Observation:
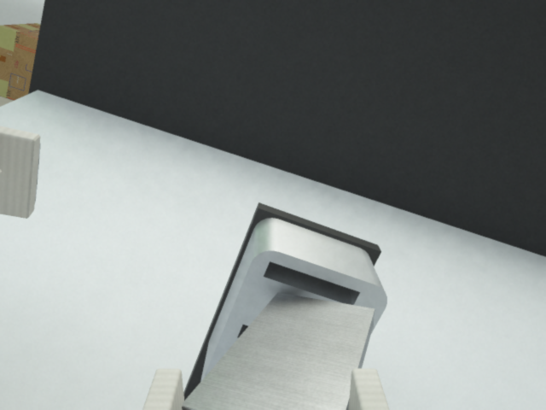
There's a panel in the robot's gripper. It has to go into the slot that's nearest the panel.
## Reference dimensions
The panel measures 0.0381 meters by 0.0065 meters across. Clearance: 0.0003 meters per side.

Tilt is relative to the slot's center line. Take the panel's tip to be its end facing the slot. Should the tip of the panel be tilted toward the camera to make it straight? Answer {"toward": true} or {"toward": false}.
{"toward": true}

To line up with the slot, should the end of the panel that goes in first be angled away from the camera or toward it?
toward

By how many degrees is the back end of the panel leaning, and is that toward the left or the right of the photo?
18°, toward the left.

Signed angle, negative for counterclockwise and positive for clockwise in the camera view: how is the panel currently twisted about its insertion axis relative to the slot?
-21°

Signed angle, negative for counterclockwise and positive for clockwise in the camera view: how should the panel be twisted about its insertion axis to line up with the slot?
21°

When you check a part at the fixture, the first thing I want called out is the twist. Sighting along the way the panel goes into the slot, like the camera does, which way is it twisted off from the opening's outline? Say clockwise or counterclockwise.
counterclockwise

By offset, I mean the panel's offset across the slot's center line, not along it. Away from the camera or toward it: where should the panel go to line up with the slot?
Toward it

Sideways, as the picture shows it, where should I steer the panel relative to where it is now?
Further left

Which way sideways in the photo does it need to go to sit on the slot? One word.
left
